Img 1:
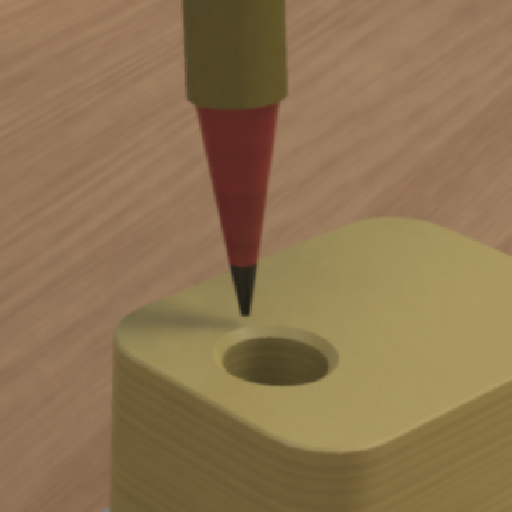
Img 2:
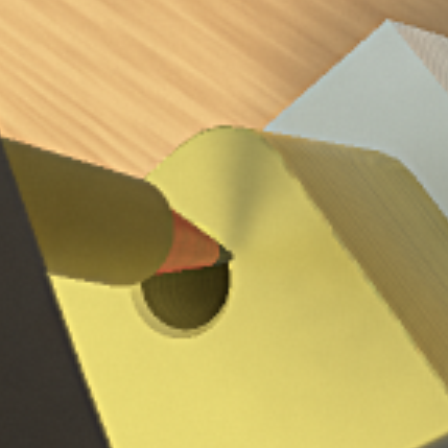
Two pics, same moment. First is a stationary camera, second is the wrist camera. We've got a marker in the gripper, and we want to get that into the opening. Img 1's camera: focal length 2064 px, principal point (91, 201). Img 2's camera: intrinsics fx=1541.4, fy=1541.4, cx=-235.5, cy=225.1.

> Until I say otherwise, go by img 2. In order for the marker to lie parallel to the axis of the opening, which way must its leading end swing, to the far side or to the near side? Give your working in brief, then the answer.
Leading end at (229, 257)
30 mm back along its center line: (107, 227)
If it were straight, that would be at (77, 247)
The difference has a component of 28.0 px to the near side
At about 8.14 px/mm, that's 28.0 / 8.14 = 3.4 mm
Its tail end leans asin(3.4 / 30) = 7° that way, so its leading end points to the far side
Answer: Near side

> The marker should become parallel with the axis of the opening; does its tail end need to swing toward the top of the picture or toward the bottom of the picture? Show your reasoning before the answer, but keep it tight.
Leading end at (229, 257)
30 mm back along its center line: (107, 227)
If it were straight, that would be at (77, 247)
The difference has a component of 21.0 px toward the top of the picture
At about 9.72 px/mm, that's 21.0 / 9.72 = 2.2 mm
Its tail end leans asin(2.2 / 30) = 4° that way, so its leading end points toward the bottom of the picture
Answer: Down

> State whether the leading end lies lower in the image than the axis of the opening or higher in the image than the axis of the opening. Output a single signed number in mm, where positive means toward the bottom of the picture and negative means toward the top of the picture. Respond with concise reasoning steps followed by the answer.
Leading end at (229, 257), opening at (179, 278)
Gap along the axis ≈ 1.3 mm
Pushed straight in, it lands at (235, 257)
Its miss has a component of 24.1 px toward the top of the picture
Scale that way ≈ 8.39 px/mm
Offset = 24.1 / 8.39 = 2.9 mm
Answer: -2.9

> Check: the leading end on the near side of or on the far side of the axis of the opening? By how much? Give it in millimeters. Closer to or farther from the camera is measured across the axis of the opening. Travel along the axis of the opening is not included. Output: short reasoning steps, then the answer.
Img 2: leading end at (229, 257), opening at (179, 278)
Img 1: leading end at (245, 314), opening at (275, 354)
Let g be the gap along the axis, d the offset away from img 2's camera, and s the offset downward in img 2
s ≈ -2.9 mm
In img 2 it looks -5.5 mm out along the axis: 0.53 g + 0.85 d + 0.01 s = -5.5
In img 1 it looks 4.5 mm out along the axis: 0.88 g - 0.48 d + 0.07 s = 4.5
Solving: g = 1.4 mm, d = -7.3 mm
Answer: 7.3 mm to the near side
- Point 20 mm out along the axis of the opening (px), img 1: (285, 196)
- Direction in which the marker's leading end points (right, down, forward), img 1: [0.06, 0.95, 0.32]
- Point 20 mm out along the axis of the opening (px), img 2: (82, 274)
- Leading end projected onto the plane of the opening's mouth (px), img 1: (244, 324)
